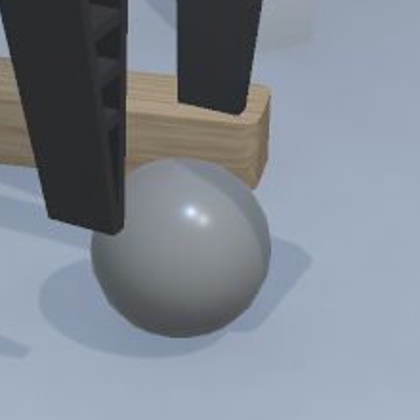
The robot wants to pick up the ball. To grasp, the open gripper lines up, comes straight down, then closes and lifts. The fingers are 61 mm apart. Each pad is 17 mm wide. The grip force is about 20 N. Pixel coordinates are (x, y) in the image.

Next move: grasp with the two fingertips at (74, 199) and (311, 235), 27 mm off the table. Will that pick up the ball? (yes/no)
yes
